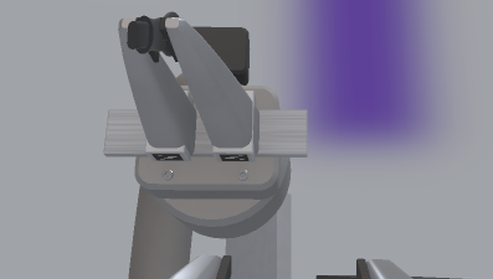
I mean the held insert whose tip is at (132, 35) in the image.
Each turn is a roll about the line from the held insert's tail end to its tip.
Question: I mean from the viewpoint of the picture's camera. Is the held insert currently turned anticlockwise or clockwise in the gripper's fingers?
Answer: Clockwise
